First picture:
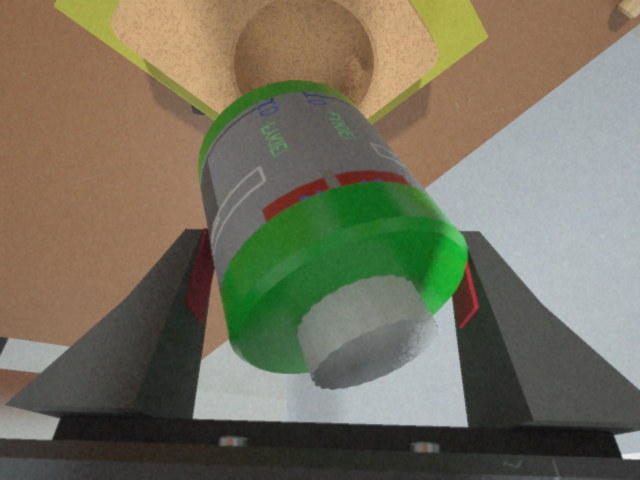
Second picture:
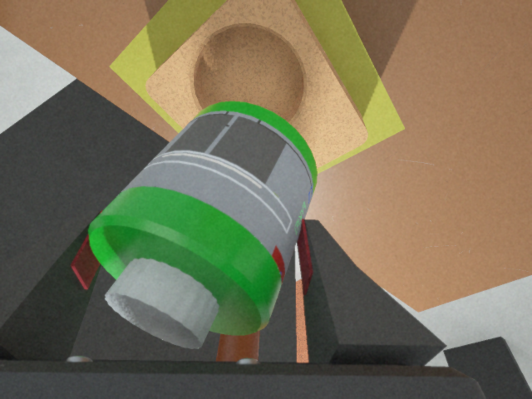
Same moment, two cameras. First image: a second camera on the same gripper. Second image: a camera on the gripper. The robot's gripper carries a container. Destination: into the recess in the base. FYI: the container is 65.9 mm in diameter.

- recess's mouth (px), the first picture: (304,76)
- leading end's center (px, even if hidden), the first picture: (286,165)
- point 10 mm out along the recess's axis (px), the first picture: (305,86)
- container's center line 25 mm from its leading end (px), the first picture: (306,207)
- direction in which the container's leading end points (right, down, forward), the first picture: [-0.32, -0.71, 0.62]
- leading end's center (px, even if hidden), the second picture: (250,164)
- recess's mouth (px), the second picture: (248,90)
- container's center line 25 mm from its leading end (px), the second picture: (228,199)
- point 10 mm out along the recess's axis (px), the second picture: (246,96)
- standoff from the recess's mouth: 72.5 mm
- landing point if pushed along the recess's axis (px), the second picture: (261,99)
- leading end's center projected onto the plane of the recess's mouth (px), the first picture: (286,66)
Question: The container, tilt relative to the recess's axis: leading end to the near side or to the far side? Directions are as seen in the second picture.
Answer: near side
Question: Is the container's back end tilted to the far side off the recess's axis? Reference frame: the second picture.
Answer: yes
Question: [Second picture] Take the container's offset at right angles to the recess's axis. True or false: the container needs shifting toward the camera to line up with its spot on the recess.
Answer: True
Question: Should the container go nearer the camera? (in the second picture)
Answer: Yes
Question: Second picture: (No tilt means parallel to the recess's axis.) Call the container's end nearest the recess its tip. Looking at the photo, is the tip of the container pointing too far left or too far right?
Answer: It's pointing too far right.
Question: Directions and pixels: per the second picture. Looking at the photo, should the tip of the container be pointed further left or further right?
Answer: It should be pointed further left.
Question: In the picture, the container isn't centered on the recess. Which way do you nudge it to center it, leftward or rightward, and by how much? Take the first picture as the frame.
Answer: Rightward, 9.1 mm
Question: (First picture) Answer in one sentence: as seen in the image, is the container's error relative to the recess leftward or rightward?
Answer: Its error is leftward.
